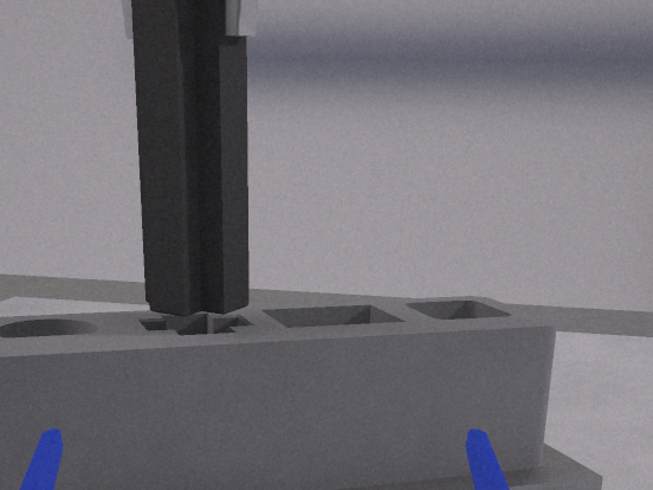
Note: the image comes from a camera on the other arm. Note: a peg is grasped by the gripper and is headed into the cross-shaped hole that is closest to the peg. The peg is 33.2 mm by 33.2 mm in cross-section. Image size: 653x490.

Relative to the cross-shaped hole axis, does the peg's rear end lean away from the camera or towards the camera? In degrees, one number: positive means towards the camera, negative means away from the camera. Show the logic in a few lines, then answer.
If it were straight, the peg would be seen about 79° from end-on
It's seen about 77° from end-on
Its rear end leans 79 - 77 = 2° towards the camera, so its tip points away from the camera
Final answer: 2
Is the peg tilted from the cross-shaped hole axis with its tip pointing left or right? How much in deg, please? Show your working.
Tip at (197, 305)
50 mm back along its center line: (192, 154)
If it were straight, that would be at (196, 154)
The difference has a component of 3.2 px left
At about 3.06 px/mm, that's 3.2 / 3.06 = 1.0 mm
Its rear end leans asin(1.0 / 50) = 1° that way, so its tip points right
Final answer: right, 1 deg
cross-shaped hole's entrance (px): (195, 322)
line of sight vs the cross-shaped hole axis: 78 deg
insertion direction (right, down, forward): [-0.02, 0.95, 0.31]
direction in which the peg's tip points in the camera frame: [0.00, 0.94, 0.34]
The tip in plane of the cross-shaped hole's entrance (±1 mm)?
no
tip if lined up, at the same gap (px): (195, 303)
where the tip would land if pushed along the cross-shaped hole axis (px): (197, 324)
